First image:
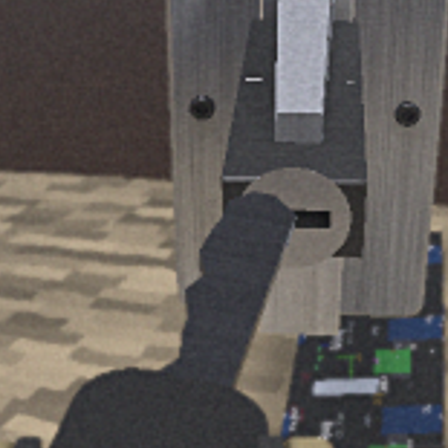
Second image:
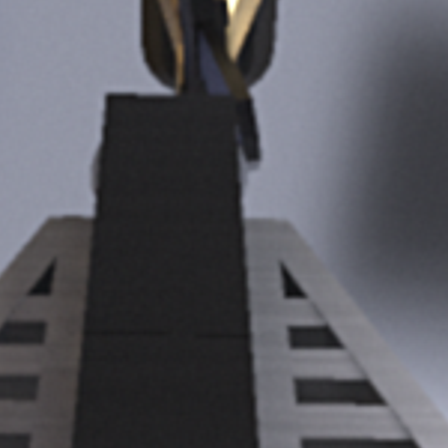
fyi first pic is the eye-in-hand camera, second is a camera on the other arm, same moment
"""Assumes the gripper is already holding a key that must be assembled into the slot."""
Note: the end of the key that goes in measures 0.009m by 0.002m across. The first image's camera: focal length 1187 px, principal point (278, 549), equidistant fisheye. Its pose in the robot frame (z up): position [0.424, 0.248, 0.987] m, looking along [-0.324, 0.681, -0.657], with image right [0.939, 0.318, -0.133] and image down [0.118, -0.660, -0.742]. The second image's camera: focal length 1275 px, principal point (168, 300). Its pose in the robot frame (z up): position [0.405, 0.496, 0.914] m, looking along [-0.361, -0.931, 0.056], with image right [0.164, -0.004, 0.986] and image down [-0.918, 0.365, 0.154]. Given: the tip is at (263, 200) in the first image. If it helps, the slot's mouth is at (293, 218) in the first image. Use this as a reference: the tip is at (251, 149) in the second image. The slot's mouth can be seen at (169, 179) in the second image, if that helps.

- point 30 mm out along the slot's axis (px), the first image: (285, 347)
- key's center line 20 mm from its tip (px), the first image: (221, 302)
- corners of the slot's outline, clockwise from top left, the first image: (256, 208), (330, 210), (330, 228), (256, 226)
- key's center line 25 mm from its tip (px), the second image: (217, 76)
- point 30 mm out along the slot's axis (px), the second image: (170, 38)
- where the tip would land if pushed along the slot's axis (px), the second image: (256, 209)
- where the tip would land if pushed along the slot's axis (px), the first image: (268, 160)
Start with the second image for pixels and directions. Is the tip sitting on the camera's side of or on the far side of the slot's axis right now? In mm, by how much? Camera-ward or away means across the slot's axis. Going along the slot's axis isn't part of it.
3.9 mm to the far side
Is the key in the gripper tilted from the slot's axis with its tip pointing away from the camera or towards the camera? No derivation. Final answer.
towards
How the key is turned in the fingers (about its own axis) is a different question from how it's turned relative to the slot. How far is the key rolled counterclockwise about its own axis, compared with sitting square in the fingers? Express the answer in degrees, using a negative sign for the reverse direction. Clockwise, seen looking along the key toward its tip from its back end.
-5
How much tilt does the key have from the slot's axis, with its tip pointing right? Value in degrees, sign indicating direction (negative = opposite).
7
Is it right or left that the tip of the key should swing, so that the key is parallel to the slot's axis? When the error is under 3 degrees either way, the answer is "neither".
left
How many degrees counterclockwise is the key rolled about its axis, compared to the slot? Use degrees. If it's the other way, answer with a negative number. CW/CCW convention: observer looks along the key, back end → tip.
-6
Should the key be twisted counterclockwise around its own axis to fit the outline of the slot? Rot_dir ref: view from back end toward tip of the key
yes
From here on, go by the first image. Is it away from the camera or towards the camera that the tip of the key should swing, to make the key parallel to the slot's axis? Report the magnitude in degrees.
7 degrees away
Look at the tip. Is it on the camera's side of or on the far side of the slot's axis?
camera's side
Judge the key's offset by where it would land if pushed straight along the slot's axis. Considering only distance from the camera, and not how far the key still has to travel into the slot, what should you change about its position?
Move it farther from the camera
